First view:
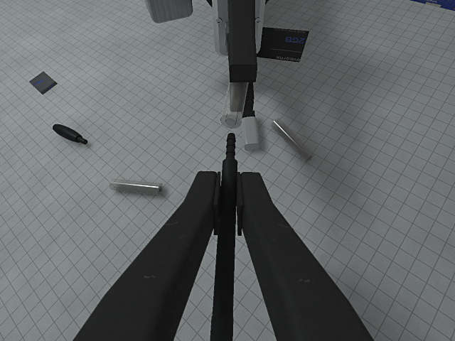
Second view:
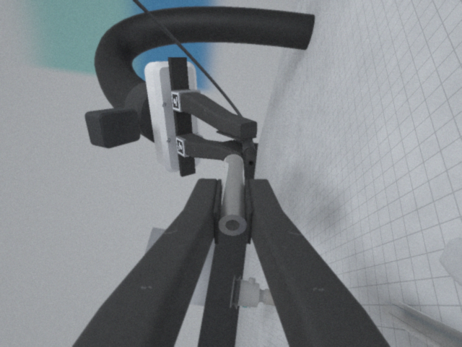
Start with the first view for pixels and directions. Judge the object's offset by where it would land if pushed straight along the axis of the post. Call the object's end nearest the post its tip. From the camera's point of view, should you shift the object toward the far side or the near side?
The far side

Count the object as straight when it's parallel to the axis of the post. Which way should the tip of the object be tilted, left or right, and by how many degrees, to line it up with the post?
Right, 6.7 degrees
